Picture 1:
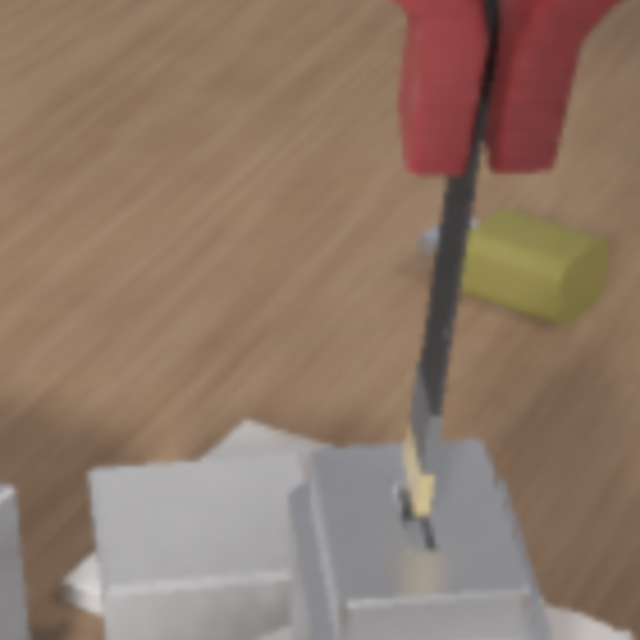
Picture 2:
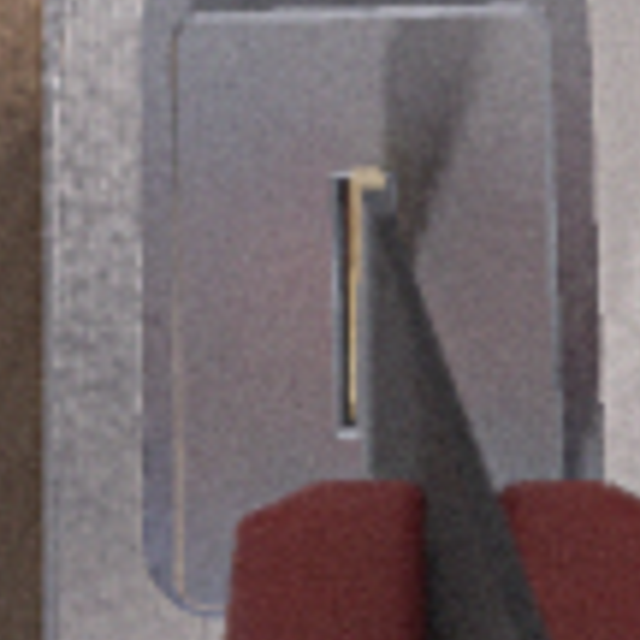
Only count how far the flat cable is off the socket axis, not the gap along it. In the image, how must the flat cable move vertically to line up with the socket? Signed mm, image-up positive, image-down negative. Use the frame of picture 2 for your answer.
-1 mm
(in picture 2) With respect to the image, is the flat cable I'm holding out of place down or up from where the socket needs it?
up
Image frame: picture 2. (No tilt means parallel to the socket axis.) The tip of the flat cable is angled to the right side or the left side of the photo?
It is angled to the left side.
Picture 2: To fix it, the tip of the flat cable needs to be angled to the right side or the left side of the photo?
It needs to be angled to the right side.
